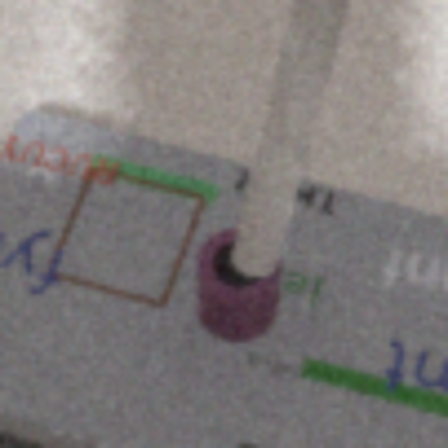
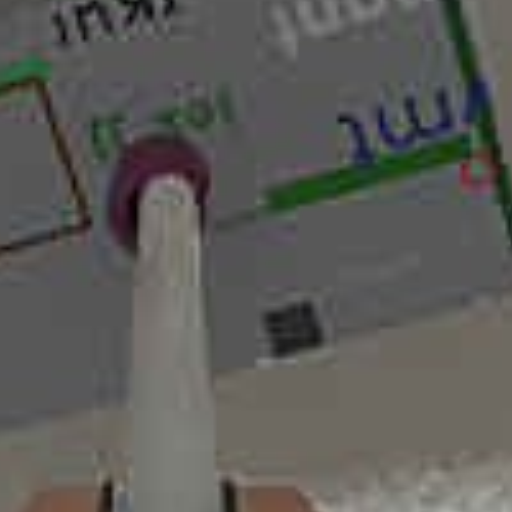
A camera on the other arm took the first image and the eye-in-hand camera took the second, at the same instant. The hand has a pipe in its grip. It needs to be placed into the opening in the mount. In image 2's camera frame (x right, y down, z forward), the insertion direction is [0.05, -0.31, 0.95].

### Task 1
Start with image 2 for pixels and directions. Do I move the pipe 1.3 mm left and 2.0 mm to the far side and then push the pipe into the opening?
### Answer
Not yet. Tilt the pipe's rear end 9° to the far side, pivoting on its leading end. Then make that move, and slide it straight in.
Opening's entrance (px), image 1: [239, 263]
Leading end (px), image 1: [254, 258]
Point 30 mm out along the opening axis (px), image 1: [243, 147]
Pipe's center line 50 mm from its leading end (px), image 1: [317, 19]
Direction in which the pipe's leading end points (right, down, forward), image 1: [-0.14, 0.57, 0.81]
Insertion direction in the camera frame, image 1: [-0.02, 0.49, 0.87]
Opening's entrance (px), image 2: [155, 212]
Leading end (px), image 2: [168, 201]
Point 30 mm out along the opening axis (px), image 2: [141, 300]
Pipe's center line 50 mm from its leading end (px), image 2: [168, 287]
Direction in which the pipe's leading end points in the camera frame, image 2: [0.00, -0.16, 0.99]
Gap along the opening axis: 0.7 mm
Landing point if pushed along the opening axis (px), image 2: [168, 199]
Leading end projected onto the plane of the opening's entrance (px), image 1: [254, 260]

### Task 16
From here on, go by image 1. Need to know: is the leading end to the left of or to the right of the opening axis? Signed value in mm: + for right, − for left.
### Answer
2.3

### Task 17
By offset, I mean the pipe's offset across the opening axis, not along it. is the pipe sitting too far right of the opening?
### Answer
yes
